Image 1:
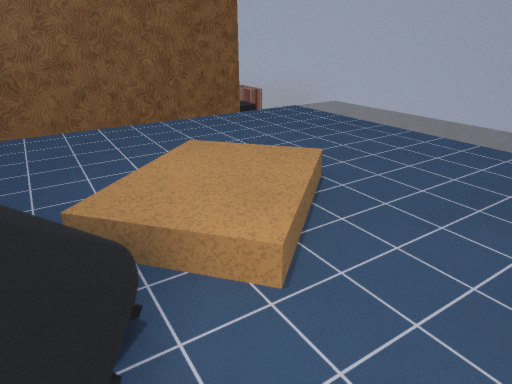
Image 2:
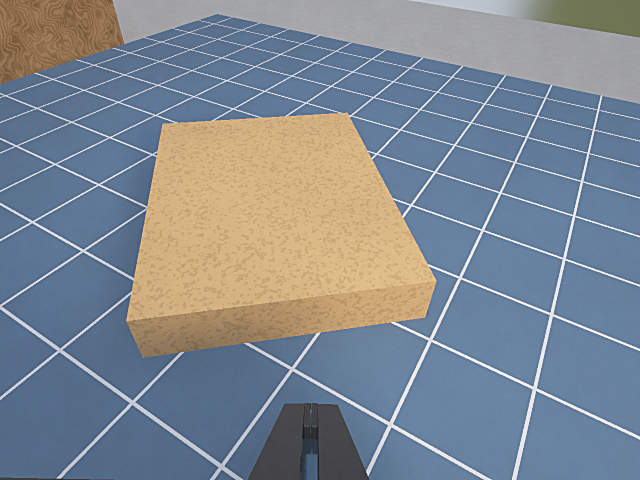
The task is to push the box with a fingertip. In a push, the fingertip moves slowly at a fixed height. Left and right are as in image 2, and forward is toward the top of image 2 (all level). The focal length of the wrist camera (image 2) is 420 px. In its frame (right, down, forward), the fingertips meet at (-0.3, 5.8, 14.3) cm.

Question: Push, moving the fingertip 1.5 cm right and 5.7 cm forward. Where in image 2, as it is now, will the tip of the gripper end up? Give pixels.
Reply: (346, 283)

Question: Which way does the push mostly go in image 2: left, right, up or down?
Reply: up

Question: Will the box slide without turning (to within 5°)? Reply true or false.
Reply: false
